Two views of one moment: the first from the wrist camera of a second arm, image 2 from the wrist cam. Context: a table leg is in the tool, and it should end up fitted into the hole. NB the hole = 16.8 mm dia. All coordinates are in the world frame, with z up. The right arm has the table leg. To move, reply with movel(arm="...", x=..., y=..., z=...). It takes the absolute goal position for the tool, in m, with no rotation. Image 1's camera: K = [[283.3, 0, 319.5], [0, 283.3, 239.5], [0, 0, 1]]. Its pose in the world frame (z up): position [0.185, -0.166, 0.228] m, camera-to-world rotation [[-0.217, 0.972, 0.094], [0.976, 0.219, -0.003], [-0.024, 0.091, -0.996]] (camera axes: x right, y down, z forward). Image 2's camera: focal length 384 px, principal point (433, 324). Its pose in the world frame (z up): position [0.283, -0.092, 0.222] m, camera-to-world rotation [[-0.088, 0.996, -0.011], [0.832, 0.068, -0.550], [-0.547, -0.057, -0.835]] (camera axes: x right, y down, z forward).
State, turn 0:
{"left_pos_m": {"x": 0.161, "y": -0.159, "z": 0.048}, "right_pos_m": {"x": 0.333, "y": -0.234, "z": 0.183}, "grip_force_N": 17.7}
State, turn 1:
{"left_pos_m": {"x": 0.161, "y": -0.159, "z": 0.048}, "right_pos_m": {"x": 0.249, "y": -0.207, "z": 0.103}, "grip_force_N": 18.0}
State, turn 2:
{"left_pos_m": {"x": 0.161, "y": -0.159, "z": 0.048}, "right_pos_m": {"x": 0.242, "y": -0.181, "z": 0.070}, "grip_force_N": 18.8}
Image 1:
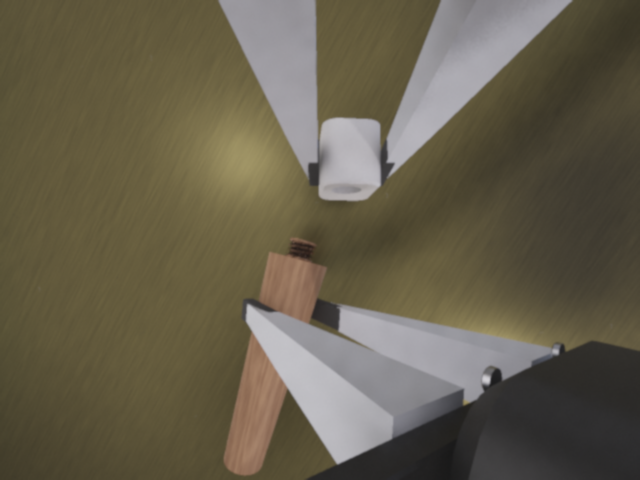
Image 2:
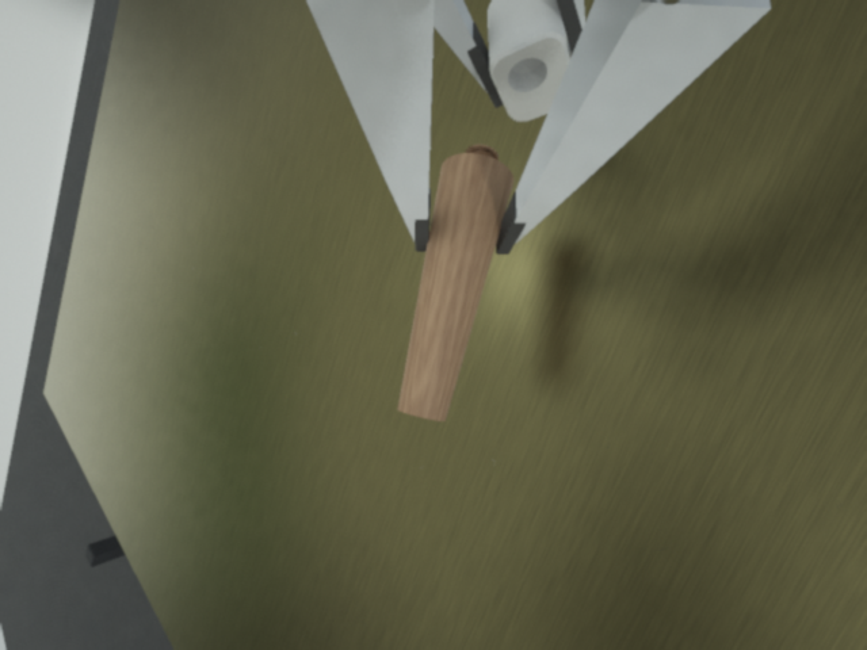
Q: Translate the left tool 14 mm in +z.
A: movel(arm="left", x=0.161, y=-0.159, z=0.062)
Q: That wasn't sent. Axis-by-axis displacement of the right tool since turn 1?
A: {"x": -0.007, "y": 0.026, "z": -0.033}
